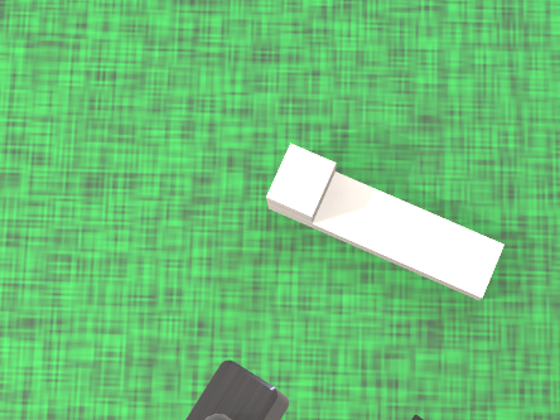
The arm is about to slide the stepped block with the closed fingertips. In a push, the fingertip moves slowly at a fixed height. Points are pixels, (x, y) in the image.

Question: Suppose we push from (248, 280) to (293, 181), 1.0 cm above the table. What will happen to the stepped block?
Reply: It slides, and turns clockwise by about 15° (seen from above).
